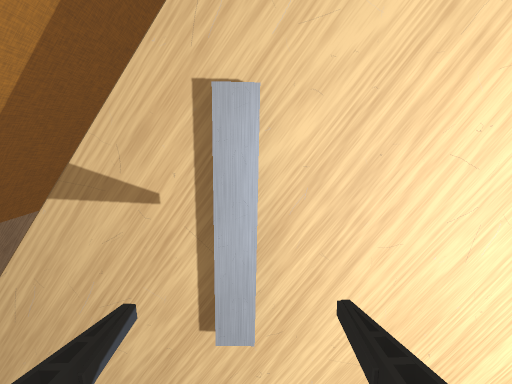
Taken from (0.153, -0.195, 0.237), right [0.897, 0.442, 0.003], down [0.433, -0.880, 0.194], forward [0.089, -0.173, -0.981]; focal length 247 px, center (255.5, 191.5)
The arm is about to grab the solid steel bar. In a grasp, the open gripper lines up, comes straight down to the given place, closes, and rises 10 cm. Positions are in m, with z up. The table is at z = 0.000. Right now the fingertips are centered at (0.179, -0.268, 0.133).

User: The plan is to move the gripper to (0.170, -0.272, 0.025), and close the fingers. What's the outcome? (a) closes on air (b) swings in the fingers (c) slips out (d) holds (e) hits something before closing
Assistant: a

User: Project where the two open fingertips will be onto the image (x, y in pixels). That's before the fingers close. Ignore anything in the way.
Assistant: (182, 229) and (286, 228)

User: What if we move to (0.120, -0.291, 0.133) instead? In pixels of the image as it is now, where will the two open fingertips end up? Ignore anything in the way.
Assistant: (0, 300) and (202, 297)

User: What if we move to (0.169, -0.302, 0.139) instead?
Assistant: (85, 368) and (285, 365)
